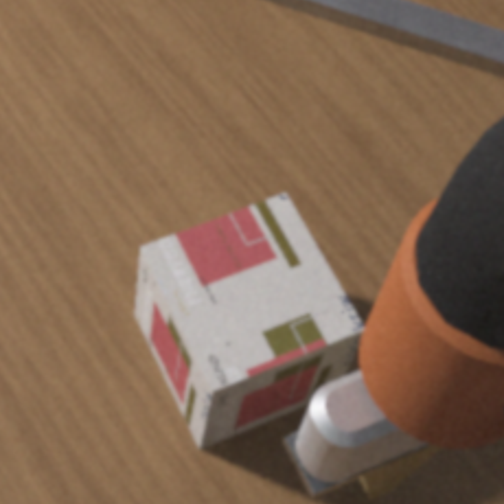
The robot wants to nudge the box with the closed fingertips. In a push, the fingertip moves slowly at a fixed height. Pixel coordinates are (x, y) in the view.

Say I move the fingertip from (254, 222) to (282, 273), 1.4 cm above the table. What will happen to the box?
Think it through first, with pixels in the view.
In the view, it goes mostly down.
The center of mass is at (242, 321). Projected to the push's height, it's at (237, 340).
The push's line passes right of the center of mass.
Pushing down, right of the center of mass, turns it clockwise.
Answer: It slides, and turns clockwise by about 10° (seen from above).
